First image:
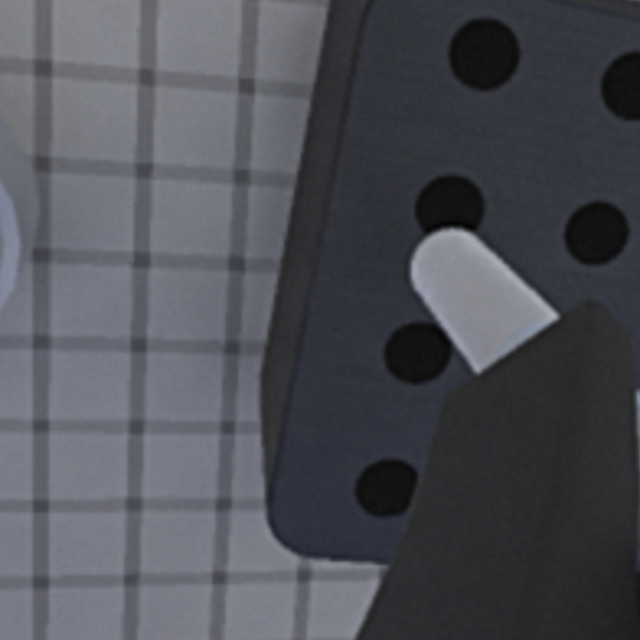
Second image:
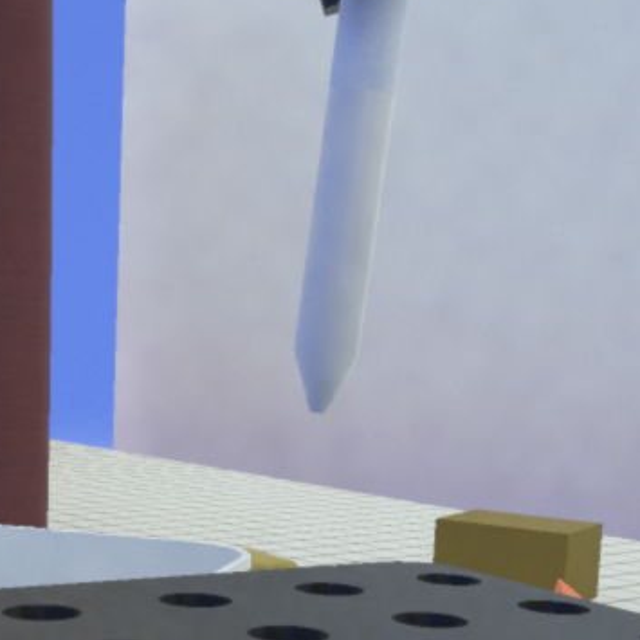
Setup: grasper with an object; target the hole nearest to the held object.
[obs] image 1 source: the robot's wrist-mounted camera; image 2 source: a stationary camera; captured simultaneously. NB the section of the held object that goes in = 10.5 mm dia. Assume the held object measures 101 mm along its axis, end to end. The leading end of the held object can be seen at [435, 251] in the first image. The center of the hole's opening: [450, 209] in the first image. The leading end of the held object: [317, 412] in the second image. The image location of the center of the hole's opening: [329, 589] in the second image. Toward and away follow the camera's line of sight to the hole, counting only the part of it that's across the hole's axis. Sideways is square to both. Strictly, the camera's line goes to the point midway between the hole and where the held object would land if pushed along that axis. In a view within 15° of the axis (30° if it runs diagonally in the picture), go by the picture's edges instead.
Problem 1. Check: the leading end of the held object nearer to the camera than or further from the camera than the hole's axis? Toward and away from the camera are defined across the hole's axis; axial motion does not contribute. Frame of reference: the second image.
further
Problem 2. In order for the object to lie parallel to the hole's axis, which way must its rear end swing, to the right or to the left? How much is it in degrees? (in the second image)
left, 5°
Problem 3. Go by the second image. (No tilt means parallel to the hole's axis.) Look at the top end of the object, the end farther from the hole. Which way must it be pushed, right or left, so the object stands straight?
Left
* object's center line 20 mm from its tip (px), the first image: [470, 290]
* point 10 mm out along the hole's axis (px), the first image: [461, 227]
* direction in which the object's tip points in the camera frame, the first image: [-0.32, -0.26, 0.91]
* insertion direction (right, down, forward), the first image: [-0.26, -0.33, 0.91]
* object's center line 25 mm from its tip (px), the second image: [338, 256]
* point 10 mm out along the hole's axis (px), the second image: [332, 527]
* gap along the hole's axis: 27.7 mm
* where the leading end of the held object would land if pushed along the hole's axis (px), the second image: [309, 581]
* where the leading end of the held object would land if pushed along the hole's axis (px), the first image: [408, 196]
